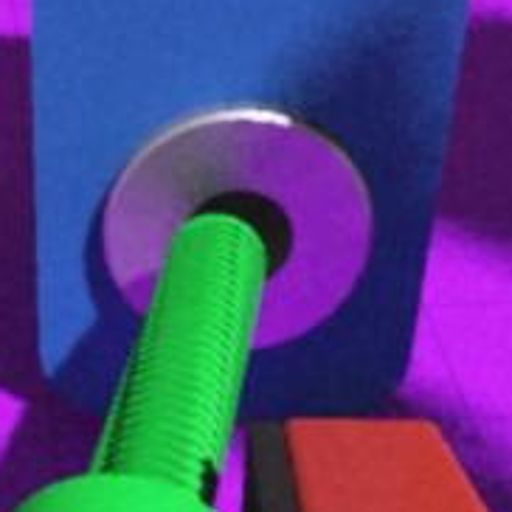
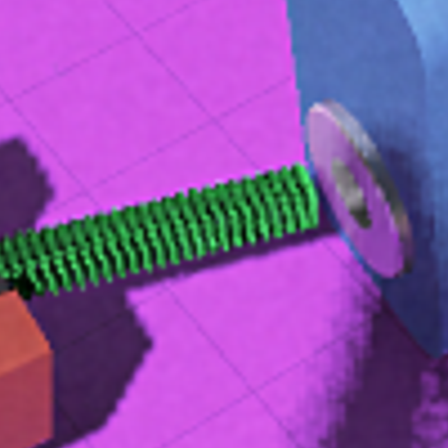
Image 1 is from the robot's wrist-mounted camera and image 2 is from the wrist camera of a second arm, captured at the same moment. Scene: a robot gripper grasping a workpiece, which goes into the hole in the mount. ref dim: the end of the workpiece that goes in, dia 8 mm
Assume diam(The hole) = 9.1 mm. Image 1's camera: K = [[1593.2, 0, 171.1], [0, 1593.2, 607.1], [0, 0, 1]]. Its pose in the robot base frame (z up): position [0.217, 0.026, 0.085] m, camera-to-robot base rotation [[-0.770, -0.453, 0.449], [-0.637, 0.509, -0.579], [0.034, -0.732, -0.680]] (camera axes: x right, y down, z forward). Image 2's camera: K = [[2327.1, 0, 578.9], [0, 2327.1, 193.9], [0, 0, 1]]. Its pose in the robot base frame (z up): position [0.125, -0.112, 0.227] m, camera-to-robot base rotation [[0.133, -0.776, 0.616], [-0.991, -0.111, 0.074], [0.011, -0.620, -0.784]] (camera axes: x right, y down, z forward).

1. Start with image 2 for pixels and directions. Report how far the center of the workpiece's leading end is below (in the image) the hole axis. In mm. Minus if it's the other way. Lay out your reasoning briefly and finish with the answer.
Tip at (308, 194), hole at (351, 194)
Gap along the axis ≈ 4.4 mm
Pushed straight in, it lands at (342, 178)
Its miss has a component of 17.7 px toward the top of the picture
Scale that way ≈ 8.79 px/mm
Offset = 17.7 / 8.79 = 2.0 mm
Answer: -2.0
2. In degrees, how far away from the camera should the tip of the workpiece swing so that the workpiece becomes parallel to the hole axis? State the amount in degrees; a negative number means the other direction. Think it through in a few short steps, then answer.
If it were straight, the workpiece would be seen about 76° from end-on
It's seen about 76° from end-on
Its tail end leans 76 - 76 = 0°
Answer: 0
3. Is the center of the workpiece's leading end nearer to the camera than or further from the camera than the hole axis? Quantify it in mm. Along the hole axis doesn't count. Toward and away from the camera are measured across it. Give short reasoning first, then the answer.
Image 2: tip at (308, 194), hole at (351, 194)
Image 1: tip at (217, 260), hole at (238, 240)
Let g be the gap along the axis, d the offset away from image 2's camera, and s the offset downward in image 2
s ≈ -2.0 mm
In image 2 it looks 4.4 mm out along the axis: 0.97 g + 0.26 d = 4.4
In image 1 it looks -1.8 mm across the axis (right is positive): -0.7 d + 0.71 s = -1.8
Solving: g = 4.4 mm, d = 0.5 mm
Answer: 0.5 mm further
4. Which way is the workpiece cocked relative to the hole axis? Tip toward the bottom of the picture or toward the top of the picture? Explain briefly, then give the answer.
Tip at (308, 194)
30 mm back along its center line: (47, 260)
If it were straight, that would be at (66, 310)
The difference has a component of 54.1 px toward the top of the picture
At about 9.2 px/mm, that's 54.1 / 9.2 = 5.9 mm
Its tail end leans asin(5.9 / 30) = 11° that way, so its tip points toward the bottom of the picture
Answer: down
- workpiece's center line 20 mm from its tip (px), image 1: (183, 379)
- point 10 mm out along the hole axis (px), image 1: (244, 307)
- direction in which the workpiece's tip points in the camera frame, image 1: [0.14, -0.58, 0.80]
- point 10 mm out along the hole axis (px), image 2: (273, 231)
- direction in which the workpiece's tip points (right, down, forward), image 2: [0.91, -0.24, 0.35]
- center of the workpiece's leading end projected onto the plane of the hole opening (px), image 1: (214, 231)
